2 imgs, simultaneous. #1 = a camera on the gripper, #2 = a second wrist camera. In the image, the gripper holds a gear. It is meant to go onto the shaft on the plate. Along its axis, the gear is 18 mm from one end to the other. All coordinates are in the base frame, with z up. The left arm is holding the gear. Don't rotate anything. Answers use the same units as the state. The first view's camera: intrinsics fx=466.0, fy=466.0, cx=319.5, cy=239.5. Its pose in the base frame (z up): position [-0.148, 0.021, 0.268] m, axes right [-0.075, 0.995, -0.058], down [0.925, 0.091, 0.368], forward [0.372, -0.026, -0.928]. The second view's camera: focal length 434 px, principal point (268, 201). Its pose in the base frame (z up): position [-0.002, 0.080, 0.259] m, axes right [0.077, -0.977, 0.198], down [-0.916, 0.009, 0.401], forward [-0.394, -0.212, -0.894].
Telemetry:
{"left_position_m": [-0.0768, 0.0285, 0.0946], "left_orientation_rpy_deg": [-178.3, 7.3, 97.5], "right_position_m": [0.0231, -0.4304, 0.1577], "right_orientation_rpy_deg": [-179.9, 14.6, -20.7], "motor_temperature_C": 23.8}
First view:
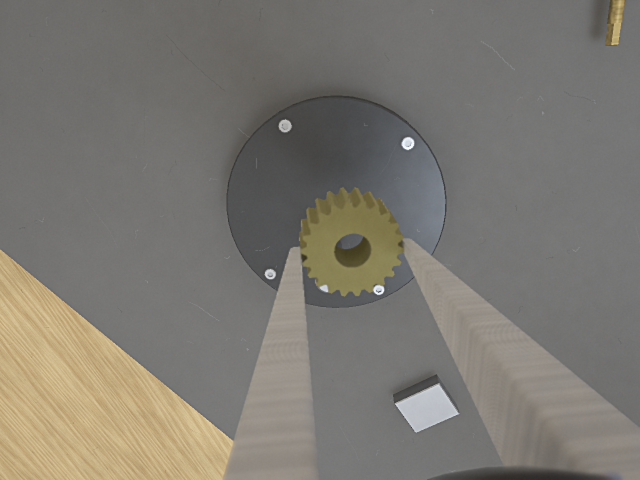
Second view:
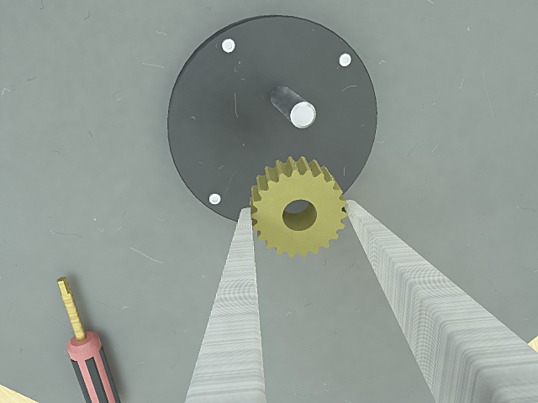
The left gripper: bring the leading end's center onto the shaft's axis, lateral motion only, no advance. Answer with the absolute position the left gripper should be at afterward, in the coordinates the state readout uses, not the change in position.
[-0.0427, 0.0224, 0.0946]

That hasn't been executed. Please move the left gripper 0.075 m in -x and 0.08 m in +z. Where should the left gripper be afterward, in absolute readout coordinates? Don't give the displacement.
[-0.1518, 0.0285, 0.1746]

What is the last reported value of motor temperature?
23.8 C
